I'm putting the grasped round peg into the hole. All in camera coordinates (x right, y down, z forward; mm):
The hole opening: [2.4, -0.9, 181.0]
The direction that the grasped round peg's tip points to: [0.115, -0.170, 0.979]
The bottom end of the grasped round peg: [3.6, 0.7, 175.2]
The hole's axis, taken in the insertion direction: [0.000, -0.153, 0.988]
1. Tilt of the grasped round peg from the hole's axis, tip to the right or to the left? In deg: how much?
right, 7 degrees
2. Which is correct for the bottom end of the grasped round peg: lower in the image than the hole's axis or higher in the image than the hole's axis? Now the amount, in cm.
lower, 0.07 cm
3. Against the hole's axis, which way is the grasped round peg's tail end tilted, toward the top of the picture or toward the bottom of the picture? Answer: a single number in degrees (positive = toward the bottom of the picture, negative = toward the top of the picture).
1
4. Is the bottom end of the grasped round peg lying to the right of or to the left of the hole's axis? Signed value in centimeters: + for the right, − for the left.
0.12
